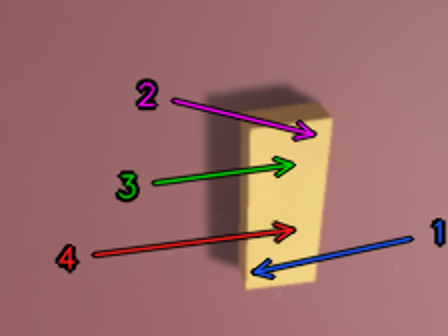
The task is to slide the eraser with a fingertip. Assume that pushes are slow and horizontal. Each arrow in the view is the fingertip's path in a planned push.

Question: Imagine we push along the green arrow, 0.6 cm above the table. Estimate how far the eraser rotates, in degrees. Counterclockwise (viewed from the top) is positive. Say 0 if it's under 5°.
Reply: -33
